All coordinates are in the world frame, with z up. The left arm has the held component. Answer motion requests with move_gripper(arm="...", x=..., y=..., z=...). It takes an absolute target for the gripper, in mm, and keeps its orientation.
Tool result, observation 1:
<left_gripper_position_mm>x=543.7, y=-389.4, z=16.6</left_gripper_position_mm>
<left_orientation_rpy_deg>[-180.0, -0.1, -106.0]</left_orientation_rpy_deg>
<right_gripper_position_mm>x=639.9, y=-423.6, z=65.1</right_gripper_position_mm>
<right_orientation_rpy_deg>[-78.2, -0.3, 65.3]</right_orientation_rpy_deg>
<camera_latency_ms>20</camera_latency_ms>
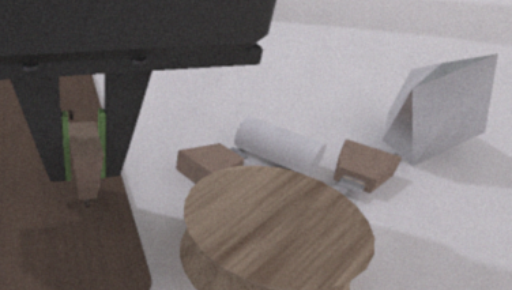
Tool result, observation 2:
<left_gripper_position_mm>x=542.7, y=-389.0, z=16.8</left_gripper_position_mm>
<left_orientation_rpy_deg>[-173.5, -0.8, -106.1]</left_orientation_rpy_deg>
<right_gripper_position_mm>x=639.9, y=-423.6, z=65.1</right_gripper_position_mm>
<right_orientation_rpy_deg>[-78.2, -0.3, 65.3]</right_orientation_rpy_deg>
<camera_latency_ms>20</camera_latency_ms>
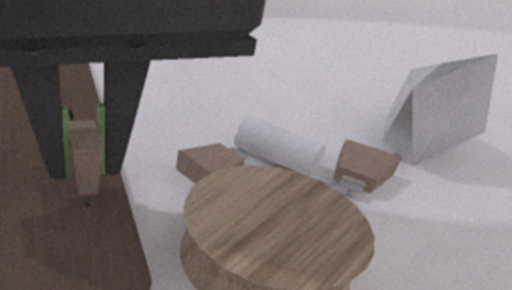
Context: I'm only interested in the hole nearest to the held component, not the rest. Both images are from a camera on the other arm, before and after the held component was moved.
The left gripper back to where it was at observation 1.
move_gripper(arm="left", x=543.7, y=-389.4, z=16.6)

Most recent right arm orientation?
[-78.2, -0.3, 65.3]

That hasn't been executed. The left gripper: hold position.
move_gripper(arm="left", x=542.7, y=-389.0, z=16.8)
